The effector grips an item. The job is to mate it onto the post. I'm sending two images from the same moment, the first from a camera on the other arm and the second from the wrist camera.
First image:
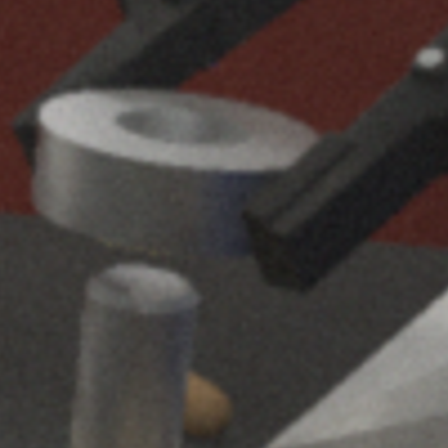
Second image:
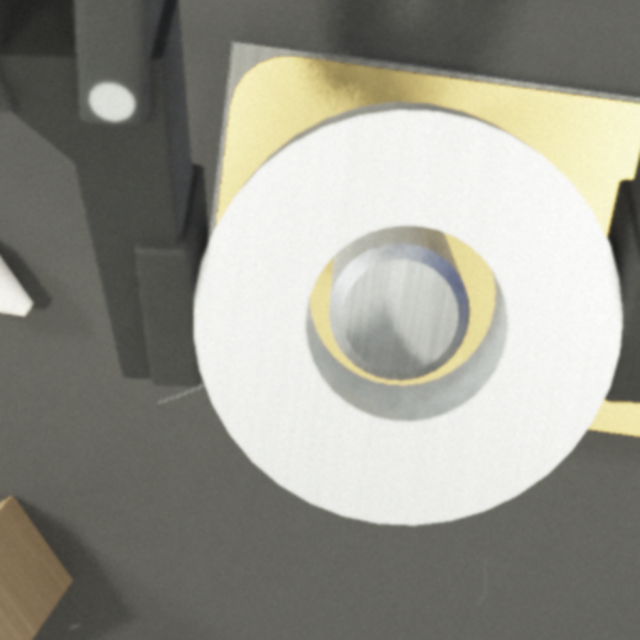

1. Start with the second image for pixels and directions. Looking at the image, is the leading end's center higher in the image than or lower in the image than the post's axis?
higher

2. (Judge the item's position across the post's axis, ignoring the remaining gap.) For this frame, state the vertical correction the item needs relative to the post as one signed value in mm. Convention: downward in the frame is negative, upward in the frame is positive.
-6 mm

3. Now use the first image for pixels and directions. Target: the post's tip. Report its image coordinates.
[143, 282]

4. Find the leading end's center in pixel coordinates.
[173, 210]

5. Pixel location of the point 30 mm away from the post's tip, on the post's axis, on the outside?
[160, 125]

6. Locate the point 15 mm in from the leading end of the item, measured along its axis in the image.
[182, 131]

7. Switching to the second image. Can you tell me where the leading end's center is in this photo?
[402, 296]

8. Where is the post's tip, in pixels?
[400, 316]

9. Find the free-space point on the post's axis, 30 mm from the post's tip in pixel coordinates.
[408, 375]

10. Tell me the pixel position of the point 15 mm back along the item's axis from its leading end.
[406, 323]

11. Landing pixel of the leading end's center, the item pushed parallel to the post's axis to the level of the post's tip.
[398, 275]

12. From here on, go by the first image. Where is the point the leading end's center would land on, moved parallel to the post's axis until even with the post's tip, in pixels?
[166, 276]

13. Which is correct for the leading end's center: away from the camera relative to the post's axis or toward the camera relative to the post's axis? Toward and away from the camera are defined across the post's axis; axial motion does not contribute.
away
